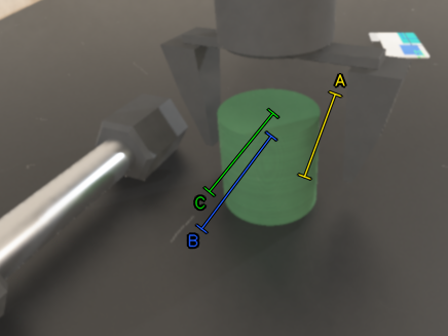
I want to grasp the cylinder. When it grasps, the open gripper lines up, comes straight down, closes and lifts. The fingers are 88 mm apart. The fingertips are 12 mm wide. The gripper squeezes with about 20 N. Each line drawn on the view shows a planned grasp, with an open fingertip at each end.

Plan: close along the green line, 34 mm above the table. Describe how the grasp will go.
It's held firmly, and lifts cleanly.
